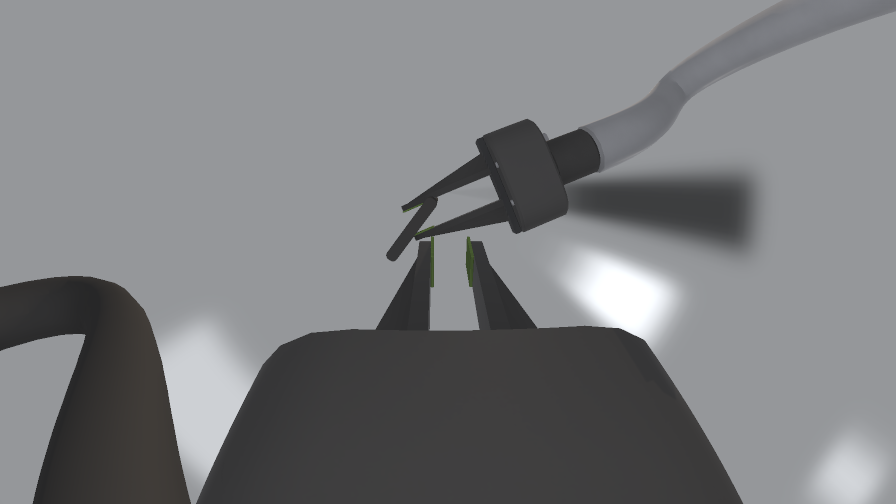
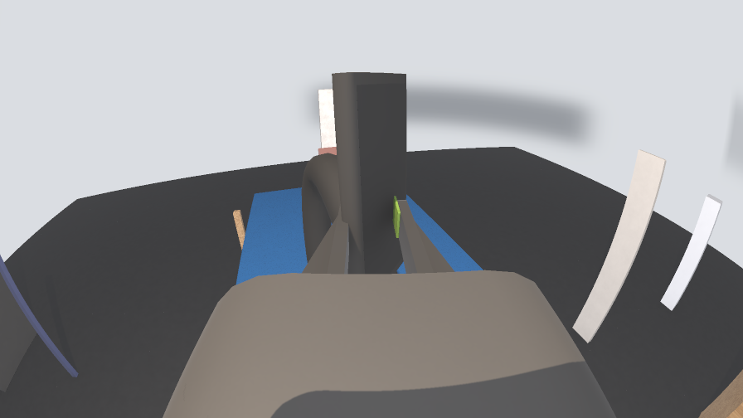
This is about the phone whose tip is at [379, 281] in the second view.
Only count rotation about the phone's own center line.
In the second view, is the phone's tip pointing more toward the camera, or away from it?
away
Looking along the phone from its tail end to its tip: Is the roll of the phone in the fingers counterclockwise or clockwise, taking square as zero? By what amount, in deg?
clockwise, 30°
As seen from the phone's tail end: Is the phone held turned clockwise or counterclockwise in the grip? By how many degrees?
clockwise, 30°
